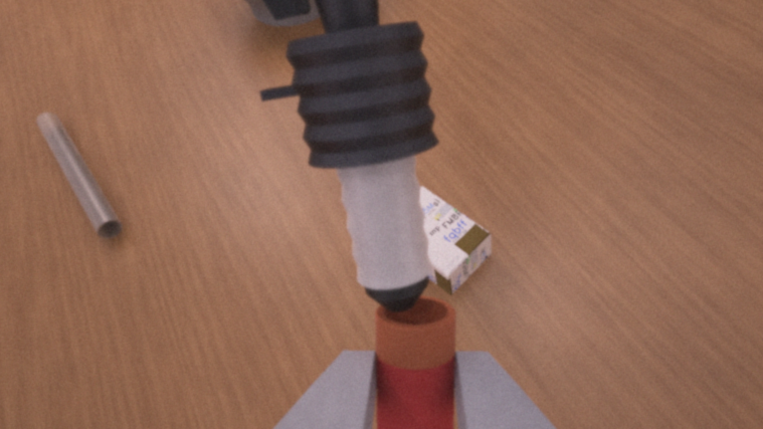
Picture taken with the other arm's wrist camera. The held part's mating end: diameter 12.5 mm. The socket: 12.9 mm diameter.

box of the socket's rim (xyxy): [383, 297, 447, 324]
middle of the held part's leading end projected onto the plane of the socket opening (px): [400, 311]
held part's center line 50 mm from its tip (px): [354, 41]
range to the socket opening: 10.5 cm
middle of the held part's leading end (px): [400, 304]
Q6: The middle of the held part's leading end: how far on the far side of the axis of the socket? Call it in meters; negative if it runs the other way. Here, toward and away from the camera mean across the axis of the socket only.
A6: -0.0006
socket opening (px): [415, 310]
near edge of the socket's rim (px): [416, 324]
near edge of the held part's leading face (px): [400, 312]
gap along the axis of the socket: 0.0015 m
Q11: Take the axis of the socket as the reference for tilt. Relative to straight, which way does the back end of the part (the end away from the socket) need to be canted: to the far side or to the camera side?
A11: Far side
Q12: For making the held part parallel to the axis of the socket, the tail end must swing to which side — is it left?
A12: no
